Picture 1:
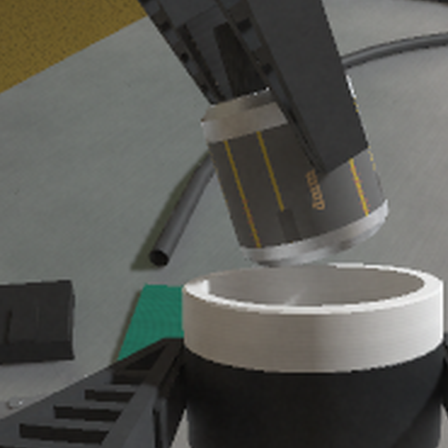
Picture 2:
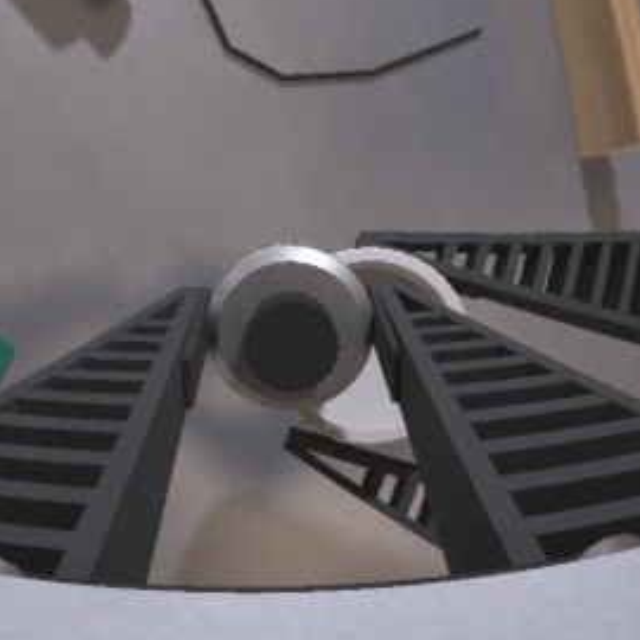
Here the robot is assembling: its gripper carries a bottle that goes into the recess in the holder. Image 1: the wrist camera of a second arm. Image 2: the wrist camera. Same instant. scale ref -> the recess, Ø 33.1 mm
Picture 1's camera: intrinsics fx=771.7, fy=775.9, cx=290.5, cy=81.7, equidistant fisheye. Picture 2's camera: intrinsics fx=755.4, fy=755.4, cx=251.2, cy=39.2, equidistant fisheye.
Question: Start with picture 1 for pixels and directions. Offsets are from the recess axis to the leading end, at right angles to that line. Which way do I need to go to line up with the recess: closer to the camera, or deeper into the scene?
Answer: Closer to the camera.
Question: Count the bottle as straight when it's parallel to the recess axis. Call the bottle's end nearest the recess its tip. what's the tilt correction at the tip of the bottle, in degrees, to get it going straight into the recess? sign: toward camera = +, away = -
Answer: +7°
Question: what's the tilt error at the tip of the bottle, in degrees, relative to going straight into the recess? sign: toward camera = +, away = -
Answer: -7°
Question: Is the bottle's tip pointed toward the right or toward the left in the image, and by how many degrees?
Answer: Toward the right, 16°
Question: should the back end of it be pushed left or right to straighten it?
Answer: right
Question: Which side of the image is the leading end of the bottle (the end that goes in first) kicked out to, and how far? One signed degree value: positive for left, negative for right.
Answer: -16°
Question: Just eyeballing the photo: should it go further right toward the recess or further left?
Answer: It should go further left.
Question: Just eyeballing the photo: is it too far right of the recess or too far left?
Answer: It's too far right.
